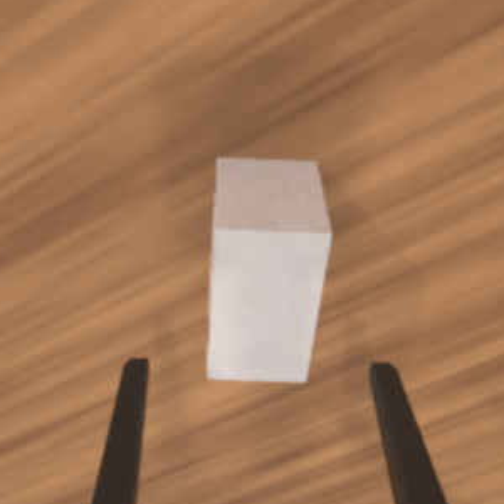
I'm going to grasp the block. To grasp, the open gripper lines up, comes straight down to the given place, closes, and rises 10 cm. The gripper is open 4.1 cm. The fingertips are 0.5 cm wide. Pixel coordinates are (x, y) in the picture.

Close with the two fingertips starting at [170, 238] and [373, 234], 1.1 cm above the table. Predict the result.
It's held firmly, and lifts cleanly.
